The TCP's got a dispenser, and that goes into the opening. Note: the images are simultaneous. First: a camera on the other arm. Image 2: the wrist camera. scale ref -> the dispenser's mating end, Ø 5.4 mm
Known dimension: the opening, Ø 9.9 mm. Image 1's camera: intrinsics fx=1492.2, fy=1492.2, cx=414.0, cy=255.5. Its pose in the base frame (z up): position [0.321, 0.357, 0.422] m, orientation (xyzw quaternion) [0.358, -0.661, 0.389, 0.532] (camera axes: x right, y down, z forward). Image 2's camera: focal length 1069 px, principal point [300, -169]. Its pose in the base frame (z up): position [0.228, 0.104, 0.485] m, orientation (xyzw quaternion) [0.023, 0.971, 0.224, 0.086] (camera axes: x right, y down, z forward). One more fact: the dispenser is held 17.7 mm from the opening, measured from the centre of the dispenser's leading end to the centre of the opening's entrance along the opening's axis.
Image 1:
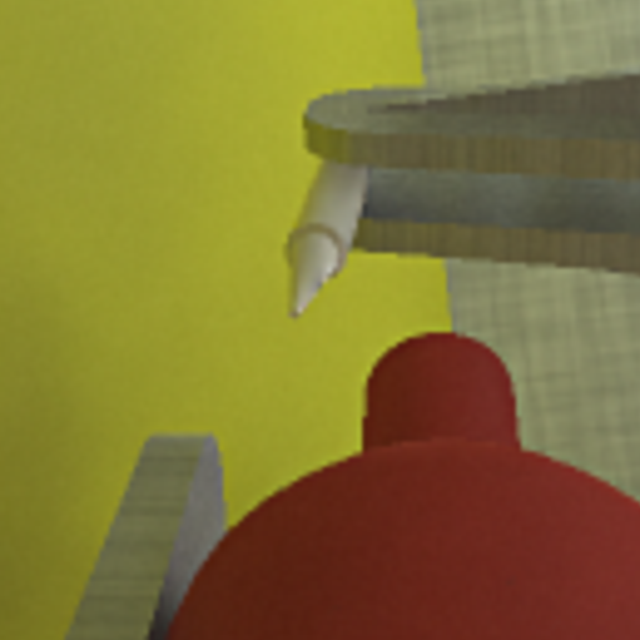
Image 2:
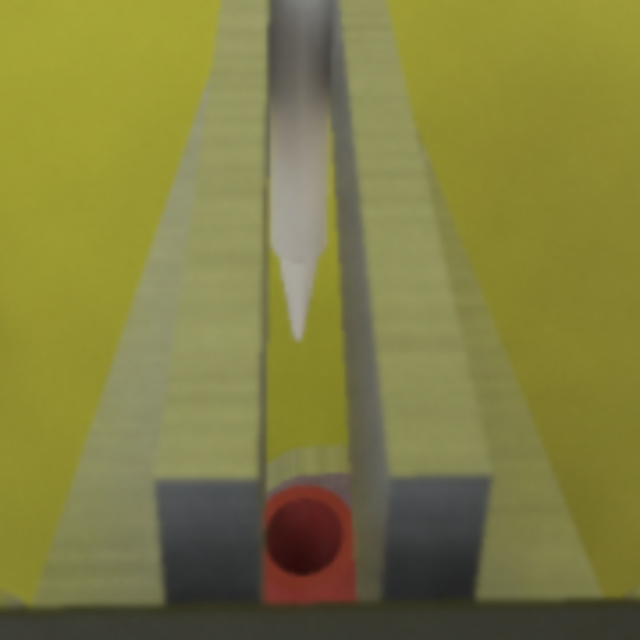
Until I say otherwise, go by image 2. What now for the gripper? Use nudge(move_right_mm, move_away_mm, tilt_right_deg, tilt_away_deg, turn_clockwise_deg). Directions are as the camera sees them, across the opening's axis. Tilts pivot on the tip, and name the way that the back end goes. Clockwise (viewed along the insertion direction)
nudge(-1.8, -14.4, -4, 4, 0)
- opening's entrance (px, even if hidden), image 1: [439, 397]
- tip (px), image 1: [294, 314]
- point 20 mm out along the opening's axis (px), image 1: [436, 296]
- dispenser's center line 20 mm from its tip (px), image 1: [318, 244]
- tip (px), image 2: [297, 336]
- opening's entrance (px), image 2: [303, 535]
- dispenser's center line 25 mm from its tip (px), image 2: [299, 194]
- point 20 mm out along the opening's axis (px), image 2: [291, 421]
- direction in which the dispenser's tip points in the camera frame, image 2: [-0.01, 0.90, 0.44]
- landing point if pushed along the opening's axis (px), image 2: [307, 432]
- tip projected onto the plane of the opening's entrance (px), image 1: [280, 404]
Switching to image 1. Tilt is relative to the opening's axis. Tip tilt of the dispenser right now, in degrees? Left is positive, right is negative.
+4°
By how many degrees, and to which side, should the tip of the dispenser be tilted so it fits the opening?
4° to the right
